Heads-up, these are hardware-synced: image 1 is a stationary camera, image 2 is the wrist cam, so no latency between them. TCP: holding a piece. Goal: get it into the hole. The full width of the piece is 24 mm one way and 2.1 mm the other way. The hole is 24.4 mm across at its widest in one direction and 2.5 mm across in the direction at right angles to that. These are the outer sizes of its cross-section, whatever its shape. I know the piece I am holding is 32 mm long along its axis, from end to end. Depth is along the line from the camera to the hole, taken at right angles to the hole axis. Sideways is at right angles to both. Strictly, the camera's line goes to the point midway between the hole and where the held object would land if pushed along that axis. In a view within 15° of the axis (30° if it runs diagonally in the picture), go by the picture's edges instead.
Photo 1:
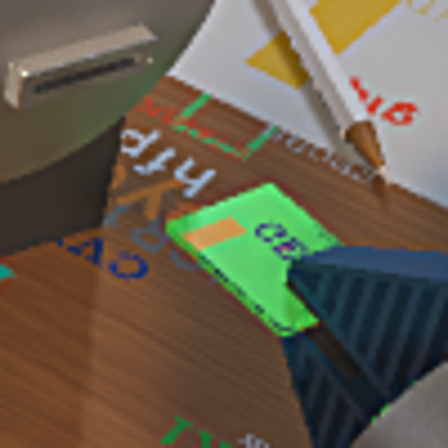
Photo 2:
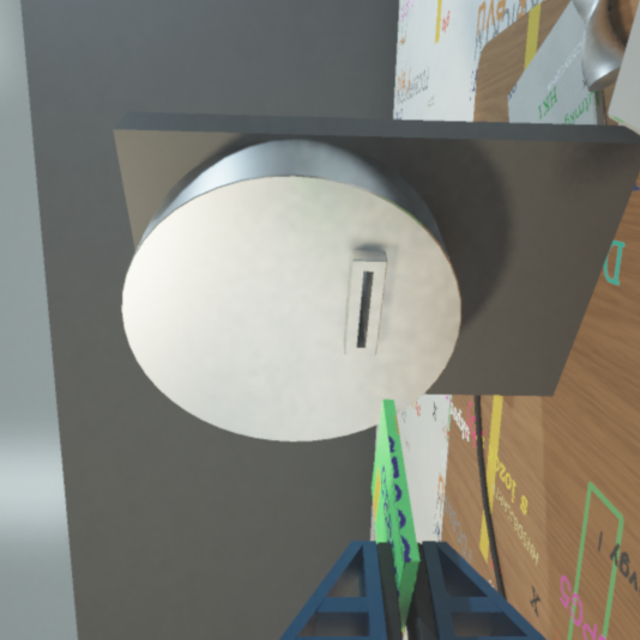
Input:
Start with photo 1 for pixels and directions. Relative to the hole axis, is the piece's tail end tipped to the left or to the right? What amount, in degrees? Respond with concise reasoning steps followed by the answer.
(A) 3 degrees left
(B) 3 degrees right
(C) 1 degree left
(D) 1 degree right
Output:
Leading end at (217, 206)
10 mm back along its center line: (253, 238)
If it were straight, that would be at (250, 240)
The difference has a component of 3.4 px to the right
At about 5.69 px/mm, that's 3.4 / 5.69 = 0.6 mm
Its tail end leans asin(0.6 / 10) = 3° that way, so its leading end points to the left
So: B
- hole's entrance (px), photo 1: (87, 74)
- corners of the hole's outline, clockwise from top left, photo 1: (34, 84), (141, 53), (139, 64), (32, 95)
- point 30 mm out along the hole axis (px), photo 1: (177, 165)
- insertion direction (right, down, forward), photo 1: [-0.42, -0.61, 0.67]
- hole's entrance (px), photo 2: (364, 311)
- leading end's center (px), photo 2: (382, 445)
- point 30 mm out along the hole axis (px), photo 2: (375, 397)
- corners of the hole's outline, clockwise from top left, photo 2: (363, 271), (373, 271), (365, 348), (356, 347)
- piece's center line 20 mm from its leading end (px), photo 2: (393, 537)
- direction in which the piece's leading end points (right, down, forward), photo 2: [0.01, -0.53, 0.85]
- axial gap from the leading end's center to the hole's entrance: 42.5 mm
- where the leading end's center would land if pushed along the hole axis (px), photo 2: (365, 311)
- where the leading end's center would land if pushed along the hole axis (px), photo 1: (87, 75)
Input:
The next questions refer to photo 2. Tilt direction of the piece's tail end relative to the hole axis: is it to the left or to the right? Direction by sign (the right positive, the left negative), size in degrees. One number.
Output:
0
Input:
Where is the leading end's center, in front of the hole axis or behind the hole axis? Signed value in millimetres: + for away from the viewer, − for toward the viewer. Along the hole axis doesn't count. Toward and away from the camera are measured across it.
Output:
0.0
